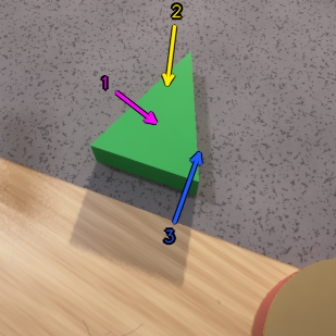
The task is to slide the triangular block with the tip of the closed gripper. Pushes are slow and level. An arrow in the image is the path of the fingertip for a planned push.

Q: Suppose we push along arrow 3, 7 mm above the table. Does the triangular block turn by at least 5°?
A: Yes.
